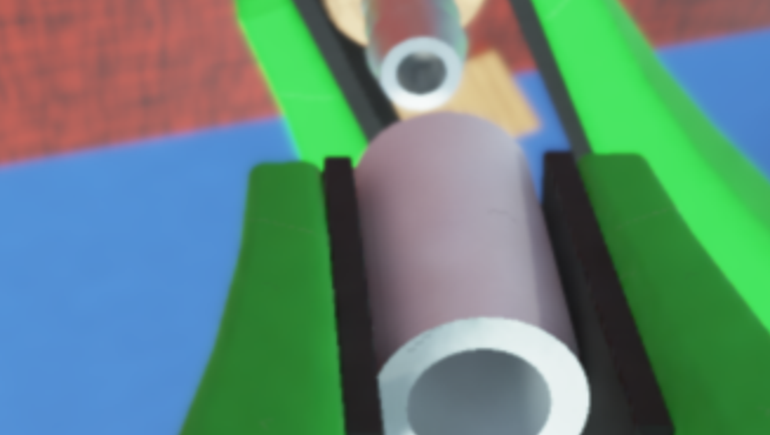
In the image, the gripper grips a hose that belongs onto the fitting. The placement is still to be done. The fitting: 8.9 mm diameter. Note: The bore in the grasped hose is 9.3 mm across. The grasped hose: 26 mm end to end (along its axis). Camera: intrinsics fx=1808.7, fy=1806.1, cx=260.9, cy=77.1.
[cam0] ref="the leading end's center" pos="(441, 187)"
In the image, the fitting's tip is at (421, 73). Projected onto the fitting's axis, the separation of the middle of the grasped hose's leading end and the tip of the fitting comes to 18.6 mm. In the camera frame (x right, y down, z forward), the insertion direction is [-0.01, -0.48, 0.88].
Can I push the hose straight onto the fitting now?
Yes. It's lined up and straight, so guide it straight on.
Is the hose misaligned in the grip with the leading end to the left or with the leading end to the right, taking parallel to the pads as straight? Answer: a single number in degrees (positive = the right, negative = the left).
0
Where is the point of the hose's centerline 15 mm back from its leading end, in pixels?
(460, 301)
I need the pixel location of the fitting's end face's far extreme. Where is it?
(427, 108)
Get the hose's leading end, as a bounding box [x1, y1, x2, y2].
[350, 108, 531, 263]
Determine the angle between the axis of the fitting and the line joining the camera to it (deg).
29
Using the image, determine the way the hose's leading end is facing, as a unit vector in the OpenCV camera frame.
[0.00, -0.48, 0.88]
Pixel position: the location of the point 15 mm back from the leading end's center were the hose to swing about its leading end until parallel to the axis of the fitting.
(461, 301)
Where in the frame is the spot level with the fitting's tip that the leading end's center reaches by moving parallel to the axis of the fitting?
(420, 73)
